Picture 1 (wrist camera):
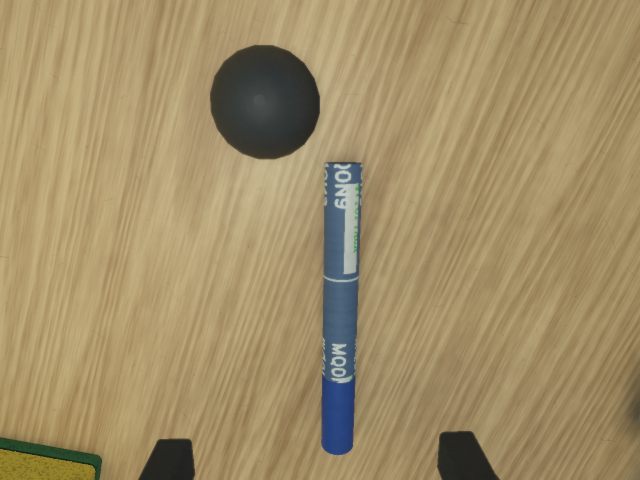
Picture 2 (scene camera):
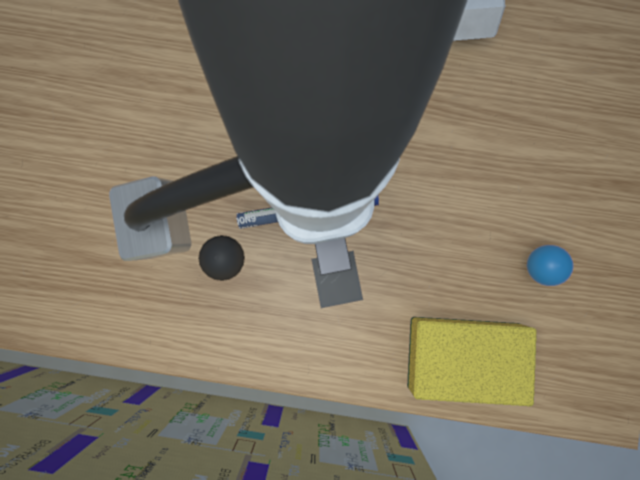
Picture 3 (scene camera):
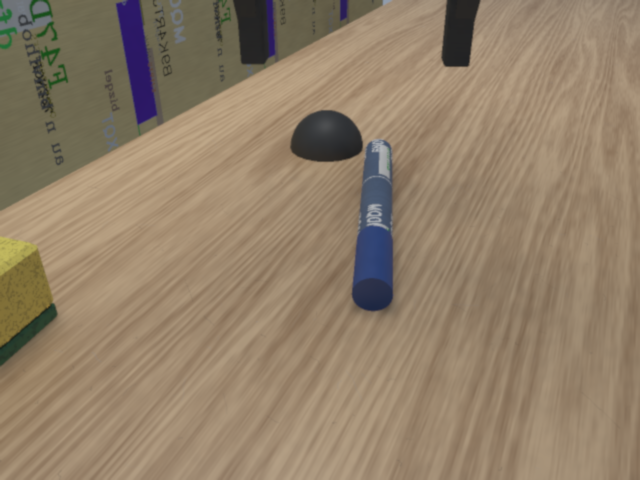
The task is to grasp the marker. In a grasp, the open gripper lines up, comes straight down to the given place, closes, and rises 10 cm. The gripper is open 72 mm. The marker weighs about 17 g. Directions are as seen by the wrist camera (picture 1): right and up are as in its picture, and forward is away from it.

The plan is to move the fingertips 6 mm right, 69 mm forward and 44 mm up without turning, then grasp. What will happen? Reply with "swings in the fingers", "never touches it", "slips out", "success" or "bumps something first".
success

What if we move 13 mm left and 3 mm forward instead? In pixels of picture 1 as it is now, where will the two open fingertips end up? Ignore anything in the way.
(152, 451) and (390, 445)

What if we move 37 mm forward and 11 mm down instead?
(223, 434) and (410, 429)
